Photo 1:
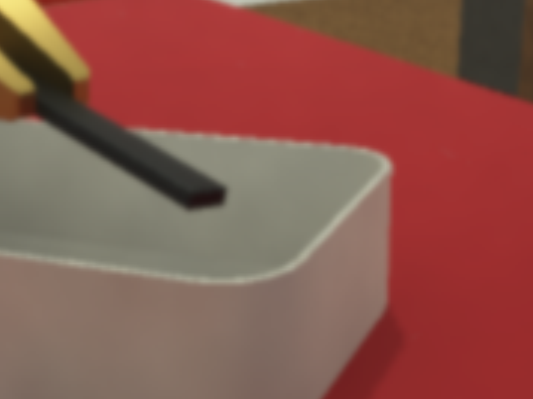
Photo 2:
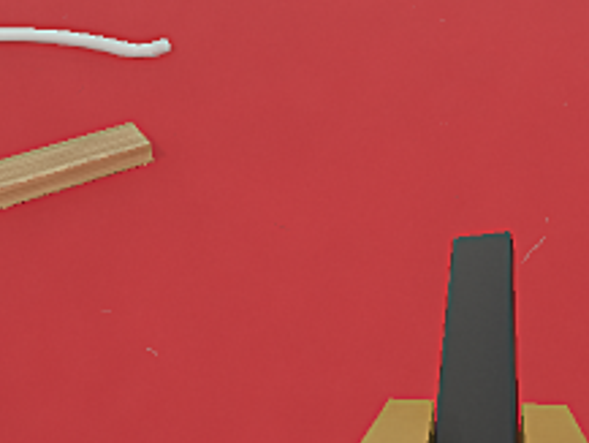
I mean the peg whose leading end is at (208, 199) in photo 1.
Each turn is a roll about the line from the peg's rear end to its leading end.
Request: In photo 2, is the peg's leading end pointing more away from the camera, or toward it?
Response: away
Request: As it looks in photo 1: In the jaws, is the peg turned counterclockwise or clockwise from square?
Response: clockwise
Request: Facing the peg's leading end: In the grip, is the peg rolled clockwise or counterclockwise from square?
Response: clockwise
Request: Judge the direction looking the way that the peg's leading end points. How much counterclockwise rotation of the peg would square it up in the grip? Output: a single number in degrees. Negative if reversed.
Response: -10
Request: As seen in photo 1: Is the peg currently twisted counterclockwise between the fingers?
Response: no
